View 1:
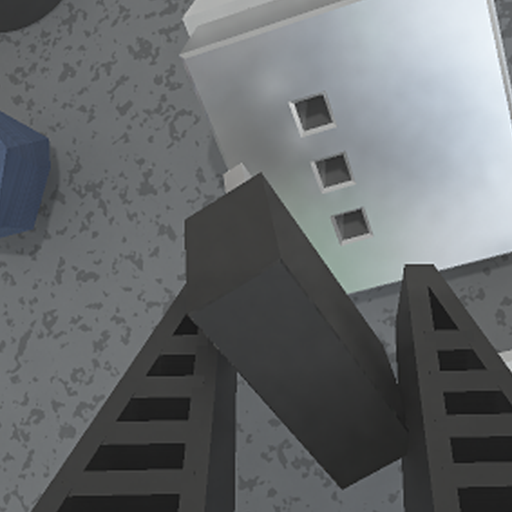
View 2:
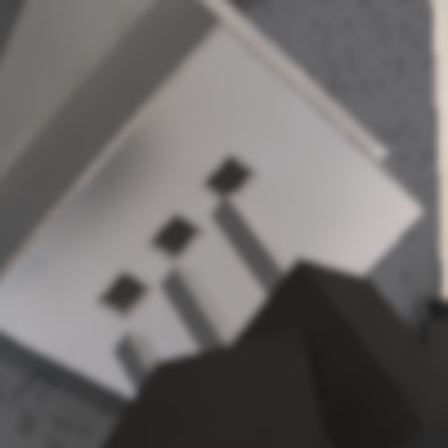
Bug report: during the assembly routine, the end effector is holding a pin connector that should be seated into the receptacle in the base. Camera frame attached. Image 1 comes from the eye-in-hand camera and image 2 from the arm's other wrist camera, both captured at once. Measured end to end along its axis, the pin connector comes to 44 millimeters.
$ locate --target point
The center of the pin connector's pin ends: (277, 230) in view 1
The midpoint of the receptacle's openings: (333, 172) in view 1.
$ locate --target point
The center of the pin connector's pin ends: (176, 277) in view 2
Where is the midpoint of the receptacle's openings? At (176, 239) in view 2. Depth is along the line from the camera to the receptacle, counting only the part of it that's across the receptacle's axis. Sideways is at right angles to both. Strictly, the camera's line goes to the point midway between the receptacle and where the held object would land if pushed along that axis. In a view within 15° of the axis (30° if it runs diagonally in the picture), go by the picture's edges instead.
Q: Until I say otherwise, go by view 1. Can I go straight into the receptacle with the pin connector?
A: No. Tilt the pin connector's back end 11 degrees left, pivoting on its tip. Twist it 12 degrees clockwise, as seen from its back end. Shift the pin connector 8.8 mm right and 3.7 mm closer to the camera. Then push it straight in.
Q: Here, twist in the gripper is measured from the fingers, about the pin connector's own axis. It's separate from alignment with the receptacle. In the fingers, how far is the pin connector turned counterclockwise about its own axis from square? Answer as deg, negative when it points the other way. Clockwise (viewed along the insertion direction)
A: 30
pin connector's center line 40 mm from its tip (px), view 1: (310, 369)
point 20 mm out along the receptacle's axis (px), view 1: (330, 221)
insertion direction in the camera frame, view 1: [0.02, -0.56, 0.83]
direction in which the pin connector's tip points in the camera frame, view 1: [-0.17, -0.55, 0.82]
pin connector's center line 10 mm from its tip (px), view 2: (210, 329)
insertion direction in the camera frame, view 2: [-0.39, -0.61, 0.68]
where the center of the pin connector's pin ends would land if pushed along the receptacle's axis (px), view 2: (133, 207)
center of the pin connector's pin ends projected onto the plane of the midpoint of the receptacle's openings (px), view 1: (285, 184)
